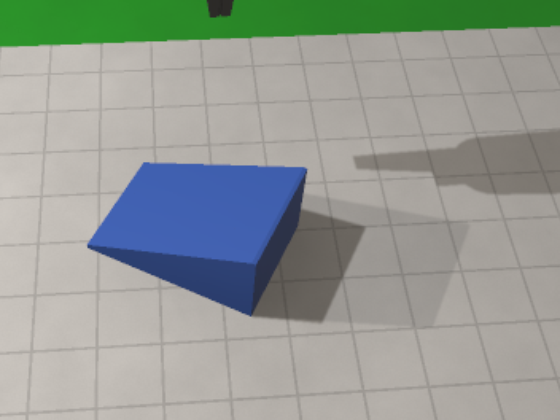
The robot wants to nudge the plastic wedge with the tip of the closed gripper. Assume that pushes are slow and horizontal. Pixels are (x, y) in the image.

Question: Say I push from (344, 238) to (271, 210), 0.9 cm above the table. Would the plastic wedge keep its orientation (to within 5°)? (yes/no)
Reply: no
